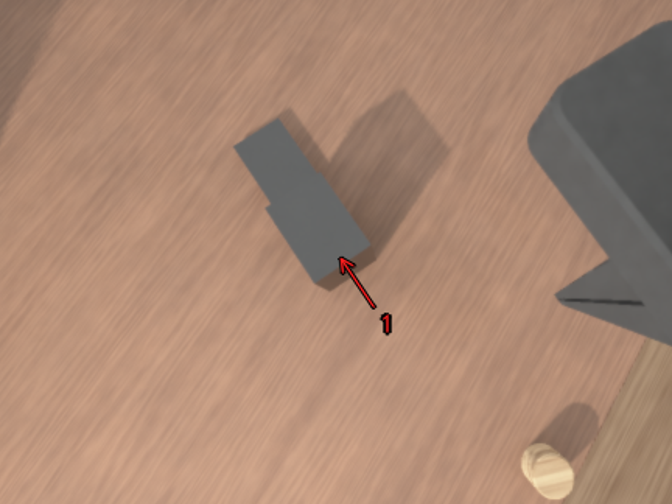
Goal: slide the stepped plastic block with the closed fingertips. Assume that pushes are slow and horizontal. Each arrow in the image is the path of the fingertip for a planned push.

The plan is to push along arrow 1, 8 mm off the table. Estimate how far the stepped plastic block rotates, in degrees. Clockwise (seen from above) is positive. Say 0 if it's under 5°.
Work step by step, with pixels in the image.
The push goes from (373, 307) to (341, 258).
In the image, it goes mostly up.
The center of mass is at (317, 224). Projected to the push's height, it's at (322, 230).
The push's line passes through the center of mass.
Pushing up, through the center of mass, slides it with almost no turn.
Answer: 0
